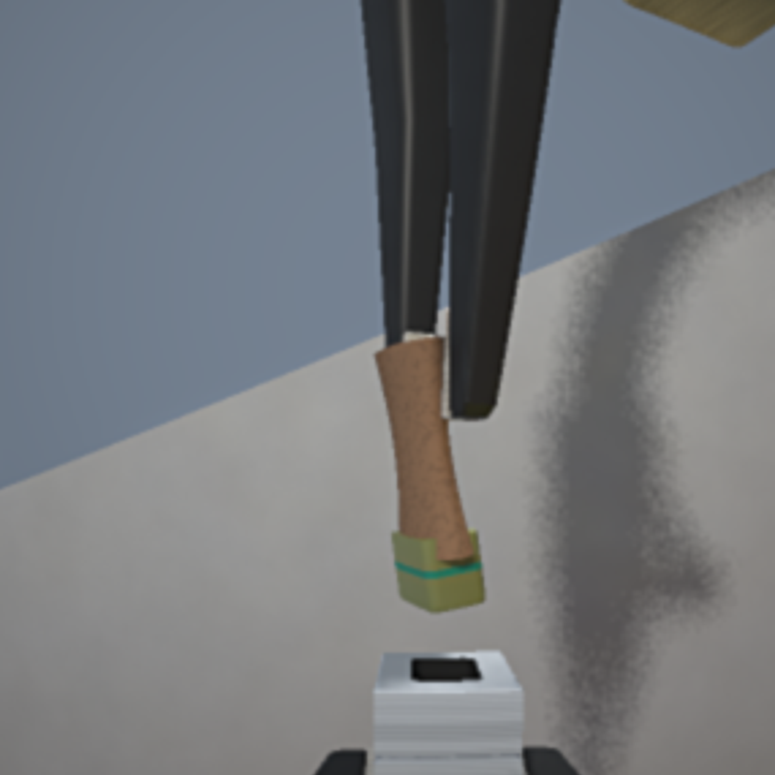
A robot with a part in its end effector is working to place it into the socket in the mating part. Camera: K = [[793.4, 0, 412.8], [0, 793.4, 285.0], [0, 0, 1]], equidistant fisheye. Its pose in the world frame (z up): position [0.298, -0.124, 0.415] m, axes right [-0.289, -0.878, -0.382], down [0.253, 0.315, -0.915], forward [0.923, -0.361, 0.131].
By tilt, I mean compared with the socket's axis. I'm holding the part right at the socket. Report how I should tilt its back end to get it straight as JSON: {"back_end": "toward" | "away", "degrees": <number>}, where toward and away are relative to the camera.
{"back_end": "away", "degrees": 5.3}
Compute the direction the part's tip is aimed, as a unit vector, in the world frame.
[0.05, 0.26, -0.97]
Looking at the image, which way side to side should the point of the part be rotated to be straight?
Left
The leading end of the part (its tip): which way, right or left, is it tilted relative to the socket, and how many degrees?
Right, 7.2°
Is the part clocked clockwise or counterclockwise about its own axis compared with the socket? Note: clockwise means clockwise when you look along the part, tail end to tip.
counterclockwise
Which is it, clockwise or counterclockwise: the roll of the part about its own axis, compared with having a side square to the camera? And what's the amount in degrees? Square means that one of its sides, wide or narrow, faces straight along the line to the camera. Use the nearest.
20.3° counterclockwise
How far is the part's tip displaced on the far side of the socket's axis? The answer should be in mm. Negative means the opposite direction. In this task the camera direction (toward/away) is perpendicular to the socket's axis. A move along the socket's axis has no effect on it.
10
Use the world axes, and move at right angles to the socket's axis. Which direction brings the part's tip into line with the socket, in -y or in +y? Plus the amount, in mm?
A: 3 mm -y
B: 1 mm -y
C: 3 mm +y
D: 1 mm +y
C
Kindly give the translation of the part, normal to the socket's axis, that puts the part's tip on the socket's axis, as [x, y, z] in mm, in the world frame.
[-9.9, 2.6, 1.1]
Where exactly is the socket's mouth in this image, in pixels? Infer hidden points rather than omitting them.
(444, 669)
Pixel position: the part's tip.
(441, 600)
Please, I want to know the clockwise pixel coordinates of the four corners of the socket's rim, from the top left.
(410, 657), (474, 657), (484, 681), (410, 682)
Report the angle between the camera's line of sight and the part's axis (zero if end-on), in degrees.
77.4
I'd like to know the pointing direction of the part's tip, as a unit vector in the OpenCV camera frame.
[0.13, 0.98, -0.18]
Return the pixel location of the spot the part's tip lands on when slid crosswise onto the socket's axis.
(444, 609)
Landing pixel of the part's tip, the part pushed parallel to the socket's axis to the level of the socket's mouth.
(441, 655)
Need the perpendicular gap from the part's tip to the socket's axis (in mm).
10
